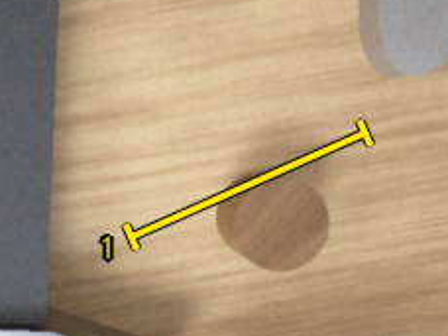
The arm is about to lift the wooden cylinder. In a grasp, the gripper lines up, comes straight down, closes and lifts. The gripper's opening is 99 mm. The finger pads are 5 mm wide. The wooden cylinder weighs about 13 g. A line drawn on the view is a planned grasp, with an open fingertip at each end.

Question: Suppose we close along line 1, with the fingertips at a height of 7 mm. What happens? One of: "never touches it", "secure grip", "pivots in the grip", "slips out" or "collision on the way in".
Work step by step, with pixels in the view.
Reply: Open fingertips: [131, 237] and [365, 132]
Way in: clear.
The fingers overlap it by 15 mm from their tips.
They meet a corner or a slope.
That's too steep for friction to hold.
Answer: slips out
